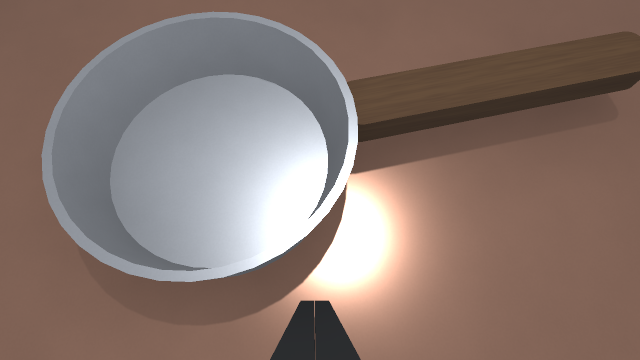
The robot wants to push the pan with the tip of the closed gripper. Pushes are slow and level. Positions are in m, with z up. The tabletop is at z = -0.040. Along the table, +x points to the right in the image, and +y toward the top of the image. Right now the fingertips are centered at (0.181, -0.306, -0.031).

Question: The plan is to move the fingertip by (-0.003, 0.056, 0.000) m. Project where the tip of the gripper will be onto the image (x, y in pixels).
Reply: (307, 177)

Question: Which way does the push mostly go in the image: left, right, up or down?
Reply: up

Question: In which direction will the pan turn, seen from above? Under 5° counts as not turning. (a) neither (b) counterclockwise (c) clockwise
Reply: b

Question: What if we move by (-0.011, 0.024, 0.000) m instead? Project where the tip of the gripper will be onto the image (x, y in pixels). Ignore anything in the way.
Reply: (286, 252)

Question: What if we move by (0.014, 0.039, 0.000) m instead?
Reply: (349, 215)

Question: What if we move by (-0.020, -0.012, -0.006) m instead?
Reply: (261, 350)
